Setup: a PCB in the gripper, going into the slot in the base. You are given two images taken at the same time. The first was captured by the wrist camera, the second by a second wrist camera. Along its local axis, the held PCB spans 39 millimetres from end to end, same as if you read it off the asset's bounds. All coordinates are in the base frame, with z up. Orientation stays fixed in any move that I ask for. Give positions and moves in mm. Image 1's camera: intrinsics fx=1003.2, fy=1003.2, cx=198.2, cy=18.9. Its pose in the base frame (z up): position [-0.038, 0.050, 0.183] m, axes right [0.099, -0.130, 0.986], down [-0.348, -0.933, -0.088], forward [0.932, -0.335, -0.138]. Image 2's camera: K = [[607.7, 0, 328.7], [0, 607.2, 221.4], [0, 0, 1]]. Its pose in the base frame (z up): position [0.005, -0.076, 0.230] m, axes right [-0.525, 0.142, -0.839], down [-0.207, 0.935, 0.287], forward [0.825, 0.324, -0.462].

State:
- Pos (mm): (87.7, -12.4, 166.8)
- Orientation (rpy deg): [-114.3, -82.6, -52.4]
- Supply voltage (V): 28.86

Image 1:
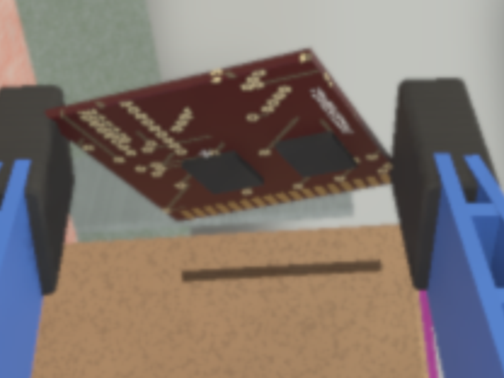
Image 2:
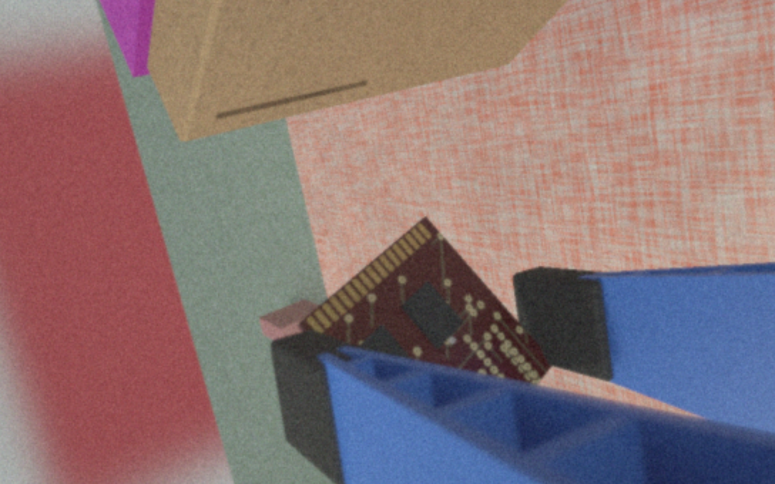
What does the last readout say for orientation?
[-114.3, -82.6, -52.4]
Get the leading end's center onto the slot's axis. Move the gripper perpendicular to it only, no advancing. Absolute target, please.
(89.2, -11.2, 162.2)
